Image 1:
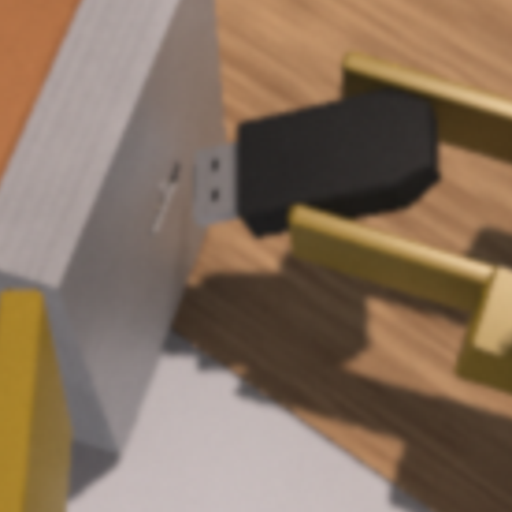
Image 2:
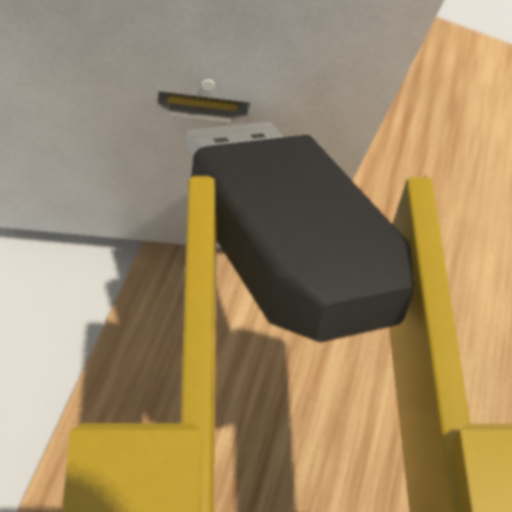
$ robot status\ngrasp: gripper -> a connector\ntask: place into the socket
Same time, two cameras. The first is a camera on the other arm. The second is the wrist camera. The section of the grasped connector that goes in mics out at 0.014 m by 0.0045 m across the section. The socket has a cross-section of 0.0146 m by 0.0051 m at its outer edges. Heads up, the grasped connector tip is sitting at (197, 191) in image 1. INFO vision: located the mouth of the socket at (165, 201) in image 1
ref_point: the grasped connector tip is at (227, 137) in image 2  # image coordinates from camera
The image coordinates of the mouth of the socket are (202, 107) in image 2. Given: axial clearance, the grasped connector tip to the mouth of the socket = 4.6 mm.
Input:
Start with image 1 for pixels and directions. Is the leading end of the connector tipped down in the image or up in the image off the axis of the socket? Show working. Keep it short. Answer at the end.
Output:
Leading end at (197, 191)
30 mm back along its center line: (359, 156)
If it were straight, that would be at (359, 238)
The difference has a component of 77.7 px up in the image
At about 5.91 px/mm, that's 77.7 / 5.91 = 13.1 mm
Its rear end leans asin(13.1 / 30) = 26° that way, so its leading end points down in the image
=> down

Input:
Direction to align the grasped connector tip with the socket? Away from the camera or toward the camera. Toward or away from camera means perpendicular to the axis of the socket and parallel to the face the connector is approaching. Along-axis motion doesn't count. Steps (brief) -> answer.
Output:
Image 1: leading end at (197, 191), socket at (165, 201)
Image 2: leading end at (227, 137), socket at (202, 107)
Let g be the gap along the axis, d the offset away from image 1's camera, and s the offset downward in image 1
s ≈ -3.3 mm
In image 1 it looks 5.1 mm out along the axis: 0.97 g + 0.23 d = 5.1
In image 2 it looks 4.5 mm out along the axis: 0.73 g + 0.65 d + 0.21 s = 4.5
Solving: g = 4.6 mm, d = 2.8 mm
=> toward

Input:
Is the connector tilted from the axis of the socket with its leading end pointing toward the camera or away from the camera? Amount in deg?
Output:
away, 10 degrees
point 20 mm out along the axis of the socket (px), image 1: (272, 232)
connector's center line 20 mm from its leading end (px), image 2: (282, 207)
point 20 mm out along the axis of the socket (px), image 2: (201, 210)
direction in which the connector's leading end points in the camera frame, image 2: [-0.39, -0.59, 0.71]
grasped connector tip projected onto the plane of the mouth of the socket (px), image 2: (227, 115)
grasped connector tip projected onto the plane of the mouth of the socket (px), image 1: (173, 184)

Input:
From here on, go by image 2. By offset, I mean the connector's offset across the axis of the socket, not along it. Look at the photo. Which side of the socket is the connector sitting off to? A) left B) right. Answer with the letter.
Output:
B

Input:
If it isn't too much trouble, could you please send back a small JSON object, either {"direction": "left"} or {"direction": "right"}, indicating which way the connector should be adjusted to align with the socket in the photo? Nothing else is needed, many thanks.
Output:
{"direction": "left"}
